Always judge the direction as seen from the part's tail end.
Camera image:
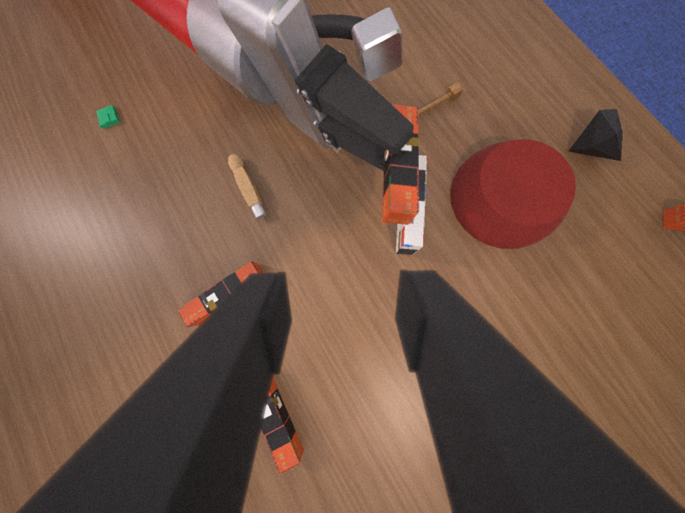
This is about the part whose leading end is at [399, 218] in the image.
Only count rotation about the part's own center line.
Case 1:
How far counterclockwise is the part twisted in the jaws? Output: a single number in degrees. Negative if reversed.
17

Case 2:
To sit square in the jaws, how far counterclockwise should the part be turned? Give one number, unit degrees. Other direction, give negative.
-17
